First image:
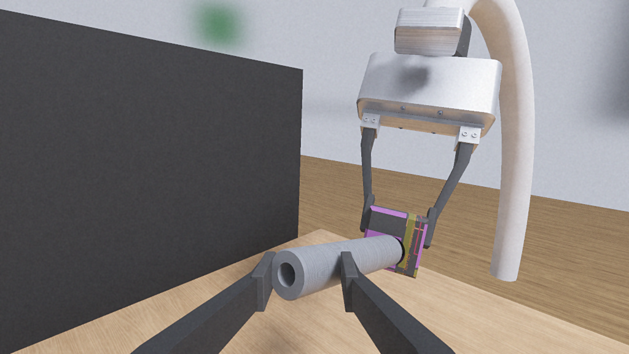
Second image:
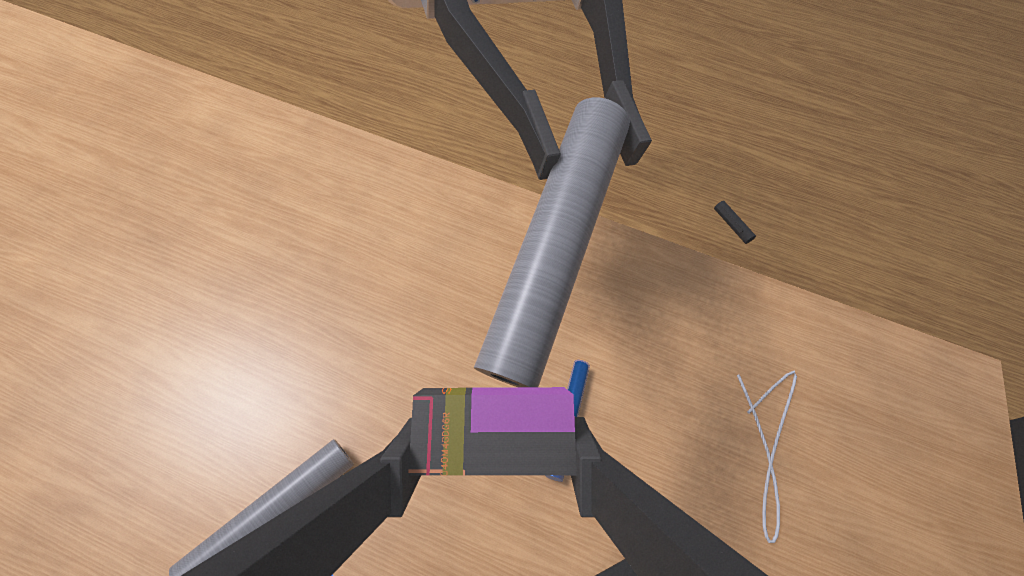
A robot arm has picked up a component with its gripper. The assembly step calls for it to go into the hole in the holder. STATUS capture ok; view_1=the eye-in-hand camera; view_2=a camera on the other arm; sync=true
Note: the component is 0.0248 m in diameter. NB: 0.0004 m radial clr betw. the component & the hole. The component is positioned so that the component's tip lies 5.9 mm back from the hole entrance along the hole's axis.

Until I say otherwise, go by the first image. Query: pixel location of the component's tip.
[387, 250]
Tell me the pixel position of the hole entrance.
[389, 250]
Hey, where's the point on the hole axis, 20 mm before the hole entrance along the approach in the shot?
[387, 257]
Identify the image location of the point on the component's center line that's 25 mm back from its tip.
[373, 253]
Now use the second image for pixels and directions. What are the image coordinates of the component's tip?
[504, 379]
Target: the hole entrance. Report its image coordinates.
[501, 396]
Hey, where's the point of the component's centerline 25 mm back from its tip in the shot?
[527, 317]
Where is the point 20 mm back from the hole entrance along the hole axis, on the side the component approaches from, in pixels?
[501, 343]
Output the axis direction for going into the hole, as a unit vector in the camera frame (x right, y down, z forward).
[0.00, 0.95, -0.31]
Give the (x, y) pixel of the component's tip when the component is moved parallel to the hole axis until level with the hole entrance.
[504, 396]
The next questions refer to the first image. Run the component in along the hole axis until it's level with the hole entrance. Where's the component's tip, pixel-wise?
[387, 248]
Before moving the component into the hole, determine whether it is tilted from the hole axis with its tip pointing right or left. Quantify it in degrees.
19.9 degrees right
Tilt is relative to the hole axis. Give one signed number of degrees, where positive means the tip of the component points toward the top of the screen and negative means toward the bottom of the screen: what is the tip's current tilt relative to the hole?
-5.3
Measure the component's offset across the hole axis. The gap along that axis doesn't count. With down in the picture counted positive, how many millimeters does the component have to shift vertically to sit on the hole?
1.8 mm
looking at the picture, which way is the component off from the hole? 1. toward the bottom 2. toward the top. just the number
2
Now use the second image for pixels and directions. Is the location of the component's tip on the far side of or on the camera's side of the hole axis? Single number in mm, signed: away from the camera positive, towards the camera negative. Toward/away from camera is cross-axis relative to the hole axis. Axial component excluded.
-1.6
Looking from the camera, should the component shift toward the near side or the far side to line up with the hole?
Far side
